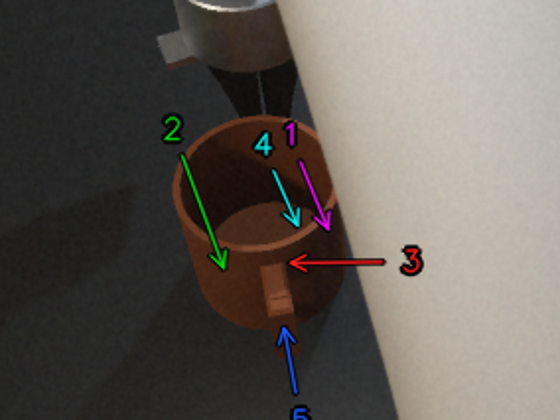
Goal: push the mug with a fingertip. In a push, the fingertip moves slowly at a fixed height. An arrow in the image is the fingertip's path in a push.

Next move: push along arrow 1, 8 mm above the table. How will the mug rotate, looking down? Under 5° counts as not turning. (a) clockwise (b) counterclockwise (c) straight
a
